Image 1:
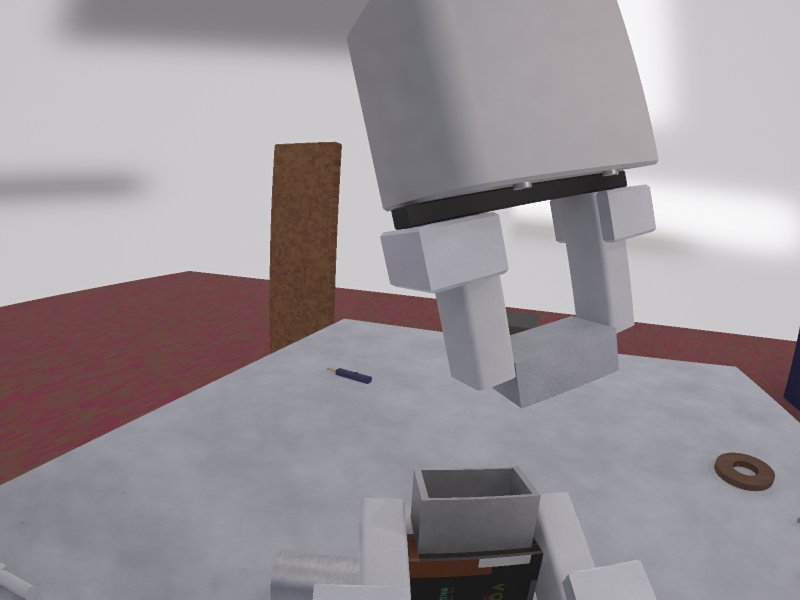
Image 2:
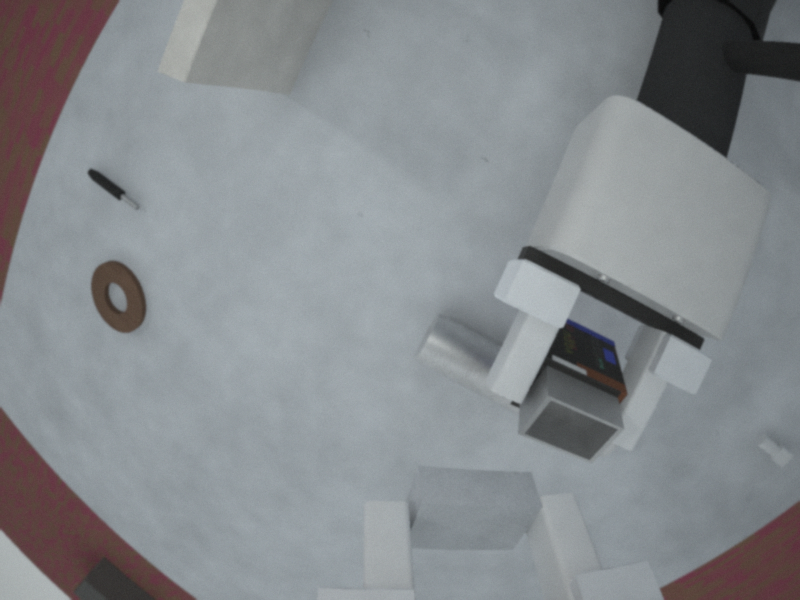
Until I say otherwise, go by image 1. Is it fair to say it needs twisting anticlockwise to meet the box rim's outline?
No
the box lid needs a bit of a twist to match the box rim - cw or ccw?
cw
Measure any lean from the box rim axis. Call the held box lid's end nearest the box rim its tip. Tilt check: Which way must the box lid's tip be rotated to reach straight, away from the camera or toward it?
The tip must be rotated 11° toward the camera.
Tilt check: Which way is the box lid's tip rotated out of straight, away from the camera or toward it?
The tip is rotated 11° away from the camera.
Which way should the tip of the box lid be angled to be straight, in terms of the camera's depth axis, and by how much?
Toward the camera, 11°
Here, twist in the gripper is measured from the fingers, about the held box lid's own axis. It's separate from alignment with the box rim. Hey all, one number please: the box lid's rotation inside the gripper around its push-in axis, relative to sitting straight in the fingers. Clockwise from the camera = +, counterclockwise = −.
8°
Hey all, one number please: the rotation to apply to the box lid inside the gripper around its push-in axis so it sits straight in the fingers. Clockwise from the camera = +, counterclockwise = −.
-8°
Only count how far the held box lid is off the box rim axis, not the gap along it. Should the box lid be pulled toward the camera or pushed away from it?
pulled
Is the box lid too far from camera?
Yes
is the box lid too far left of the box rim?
no
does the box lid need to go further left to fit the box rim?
yes
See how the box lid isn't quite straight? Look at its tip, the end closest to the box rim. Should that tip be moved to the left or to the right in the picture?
Left
